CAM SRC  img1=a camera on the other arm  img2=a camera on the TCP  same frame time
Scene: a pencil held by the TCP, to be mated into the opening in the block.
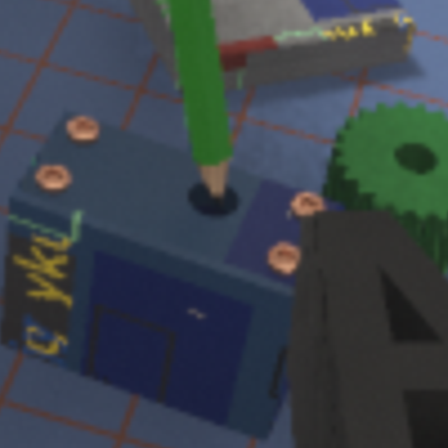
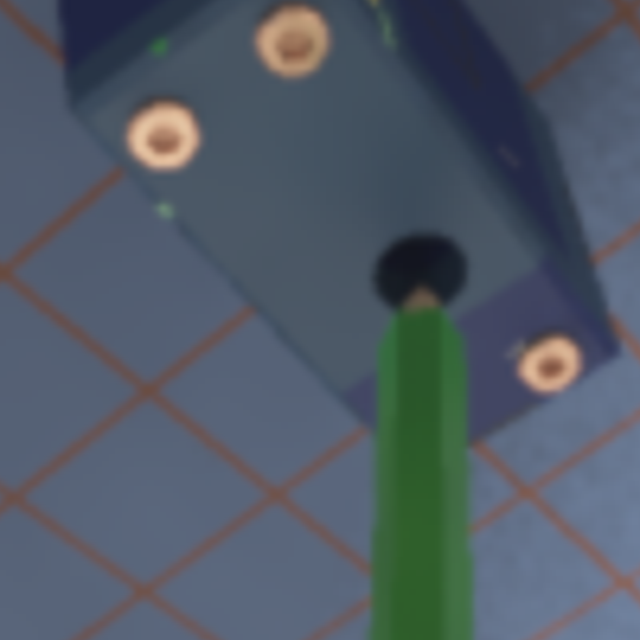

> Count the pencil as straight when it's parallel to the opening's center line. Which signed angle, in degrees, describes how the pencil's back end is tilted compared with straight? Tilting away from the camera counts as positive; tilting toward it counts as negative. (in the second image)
-14°
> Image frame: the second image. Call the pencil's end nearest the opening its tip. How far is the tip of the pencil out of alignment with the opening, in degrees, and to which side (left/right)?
6 degrees, right
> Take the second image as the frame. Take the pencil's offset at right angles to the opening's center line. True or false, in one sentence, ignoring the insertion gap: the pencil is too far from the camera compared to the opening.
True, it is too far from the camera.
